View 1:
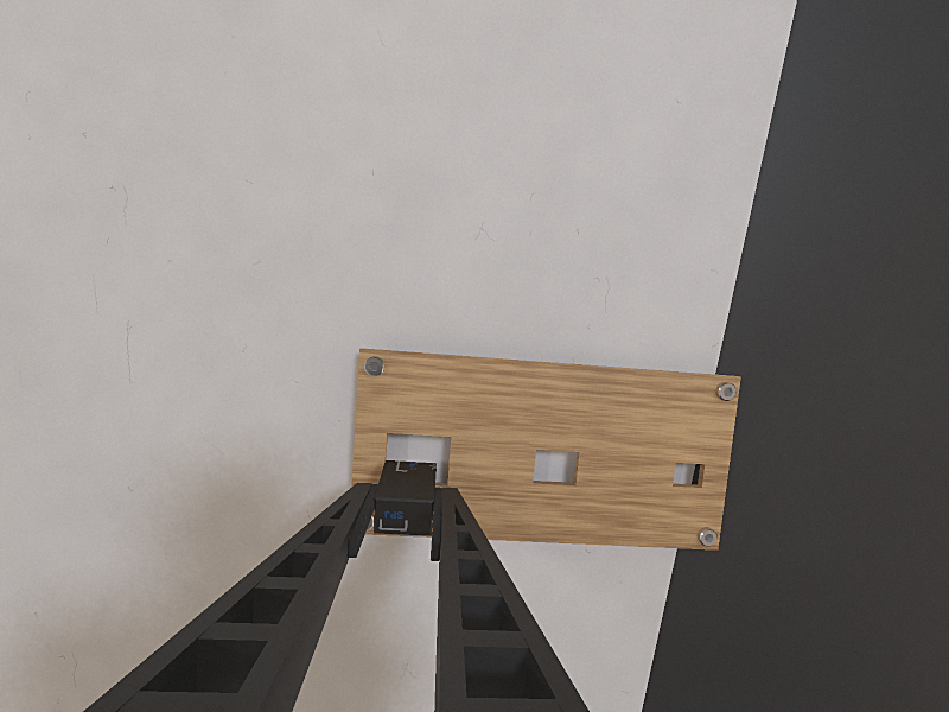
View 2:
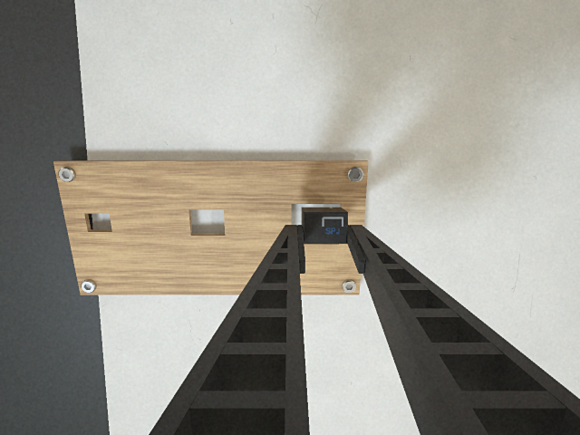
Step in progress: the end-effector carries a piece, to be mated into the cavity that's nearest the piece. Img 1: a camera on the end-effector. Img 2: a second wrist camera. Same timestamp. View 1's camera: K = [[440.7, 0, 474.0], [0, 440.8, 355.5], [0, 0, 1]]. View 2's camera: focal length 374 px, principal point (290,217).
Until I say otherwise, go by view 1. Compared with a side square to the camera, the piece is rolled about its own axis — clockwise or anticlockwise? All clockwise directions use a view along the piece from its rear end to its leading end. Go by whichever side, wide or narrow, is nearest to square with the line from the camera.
anticlockwise
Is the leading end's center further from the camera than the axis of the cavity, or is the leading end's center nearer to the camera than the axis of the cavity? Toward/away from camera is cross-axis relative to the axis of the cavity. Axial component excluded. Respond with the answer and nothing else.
further
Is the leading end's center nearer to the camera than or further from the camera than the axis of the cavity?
further
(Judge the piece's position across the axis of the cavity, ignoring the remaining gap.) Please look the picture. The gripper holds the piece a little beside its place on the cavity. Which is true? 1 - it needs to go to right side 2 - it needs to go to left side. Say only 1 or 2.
1
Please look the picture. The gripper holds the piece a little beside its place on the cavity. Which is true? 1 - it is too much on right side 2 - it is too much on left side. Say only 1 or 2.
2
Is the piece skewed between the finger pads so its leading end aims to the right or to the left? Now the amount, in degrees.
right, 0.2°
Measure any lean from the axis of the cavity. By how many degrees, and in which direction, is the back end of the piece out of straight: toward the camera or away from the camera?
11.5°, away from the camera
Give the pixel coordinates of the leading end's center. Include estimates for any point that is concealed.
(410,477)
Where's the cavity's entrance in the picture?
(417,459)
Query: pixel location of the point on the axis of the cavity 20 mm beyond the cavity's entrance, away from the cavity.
(413,481)
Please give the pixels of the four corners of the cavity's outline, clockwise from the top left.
(386,433), (451,436), (447,486), (383,482)
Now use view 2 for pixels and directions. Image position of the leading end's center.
(320,220)
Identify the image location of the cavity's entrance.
(315,222)
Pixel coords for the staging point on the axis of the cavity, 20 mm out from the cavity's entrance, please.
(318,239)
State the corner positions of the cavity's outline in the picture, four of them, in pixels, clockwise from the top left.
(291,204), (341,204), (339,240), (291,240)
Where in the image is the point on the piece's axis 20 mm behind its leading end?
(325,227)
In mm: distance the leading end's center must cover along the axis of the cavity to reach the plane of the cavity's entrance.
7.5 mm
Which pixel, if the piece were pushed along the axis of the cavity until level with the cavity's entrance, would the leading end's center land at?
(319,215)
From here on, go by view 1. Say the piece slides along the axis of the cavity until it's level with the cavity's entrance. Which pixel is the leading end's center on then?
(412,469)
